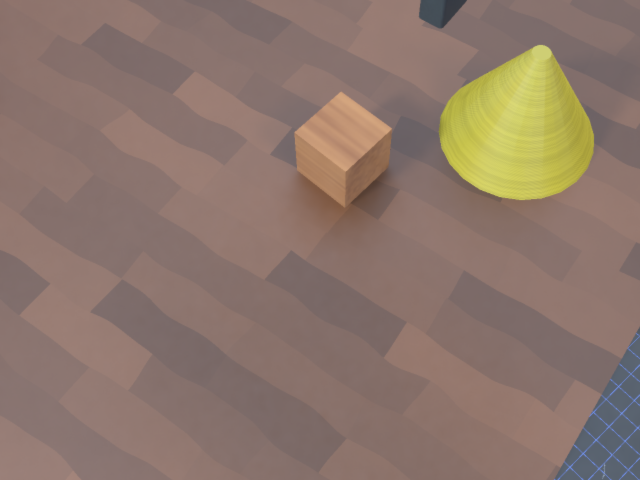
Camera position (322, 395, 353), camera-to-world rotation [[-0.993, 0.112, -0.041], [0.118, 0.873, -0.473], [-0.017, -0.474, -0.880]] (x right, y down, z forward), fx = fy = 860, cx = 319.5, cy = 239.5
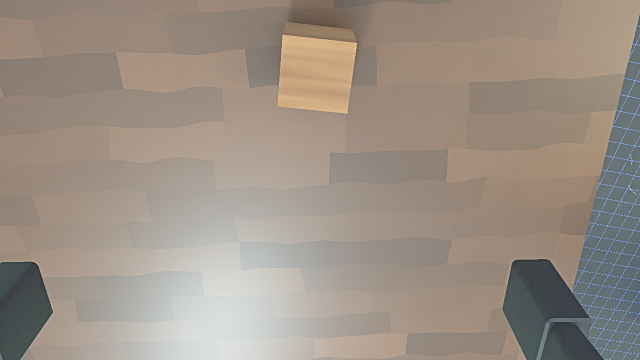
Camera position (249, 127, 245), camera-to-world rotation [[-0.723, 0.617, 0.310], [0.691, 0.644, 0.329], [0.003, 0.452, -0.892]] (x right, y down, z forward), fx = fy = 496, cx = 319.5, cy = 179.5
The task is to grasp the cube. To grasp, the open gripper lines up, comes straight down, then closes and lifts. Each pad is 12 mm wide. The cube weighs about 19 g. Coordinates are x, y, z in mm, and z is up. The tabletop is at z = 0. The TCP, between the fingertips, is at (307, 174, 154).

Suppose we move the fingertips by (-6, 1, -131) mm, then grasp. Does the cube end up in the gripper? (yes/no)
yes

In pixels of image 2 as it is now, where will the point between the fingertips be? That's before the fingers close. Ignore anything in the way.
(308, 98)

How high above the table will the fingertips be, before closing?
23 mm

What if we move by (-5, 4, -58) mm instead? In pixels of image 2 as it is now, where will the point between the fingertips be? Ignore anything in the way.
(307, 173)

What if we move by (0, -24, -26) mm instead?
(219, 171)
